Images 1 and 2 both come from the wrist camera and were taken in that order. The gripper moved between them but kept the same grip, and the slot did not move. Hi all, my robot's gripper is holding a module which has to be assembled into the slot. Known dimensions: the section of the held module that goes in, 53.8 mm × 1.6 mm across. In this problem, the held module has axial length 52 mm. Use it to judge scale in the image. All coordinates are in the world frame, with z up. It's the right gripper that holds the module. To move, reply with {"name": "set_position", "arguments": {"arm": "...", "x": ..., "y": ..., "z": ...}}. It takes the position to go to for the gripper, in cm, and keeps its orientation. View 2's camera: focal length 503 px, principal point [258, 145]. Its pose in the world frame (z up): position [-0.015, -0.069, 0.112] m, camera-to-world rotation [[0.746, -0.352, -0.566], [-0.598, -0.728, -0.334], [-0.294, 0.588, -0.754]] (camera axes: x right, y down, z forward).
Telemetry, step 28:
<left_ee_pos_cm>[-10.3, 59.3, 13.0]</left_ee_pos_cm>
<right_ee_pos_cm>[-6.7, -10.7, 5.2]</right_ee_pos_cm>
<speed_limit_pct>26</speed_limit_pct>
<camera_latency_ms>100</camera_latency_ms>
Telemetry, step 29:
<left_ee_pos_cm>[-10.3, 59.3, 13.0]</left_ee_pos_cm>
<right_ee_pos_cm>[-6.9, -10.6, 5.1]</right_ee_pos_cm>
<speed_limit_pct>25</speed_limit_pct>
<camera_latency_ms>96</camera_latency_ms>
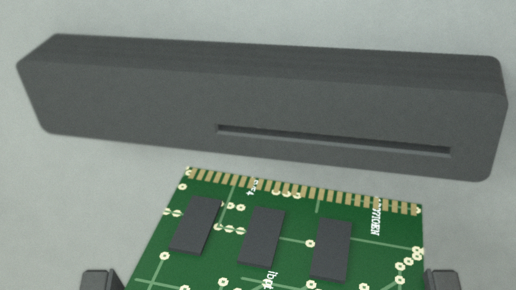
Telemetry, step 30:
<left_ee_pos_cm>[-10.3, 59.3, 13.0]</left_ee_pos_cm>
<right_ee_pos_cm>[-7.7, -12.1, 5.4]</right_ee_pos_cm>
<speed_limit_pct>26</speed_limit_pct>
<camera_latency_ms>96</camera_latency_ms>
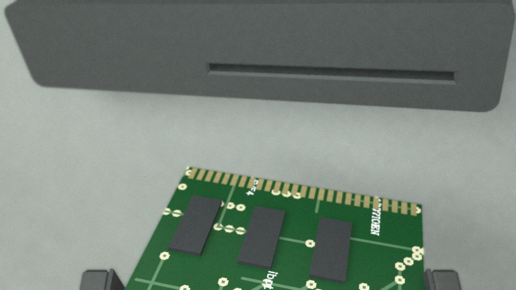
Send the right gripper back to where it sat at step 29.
{"name": "set_position", "arguments": {"arm": "right", "x": -6.9, "y": -10.6, "z": 5.1}}
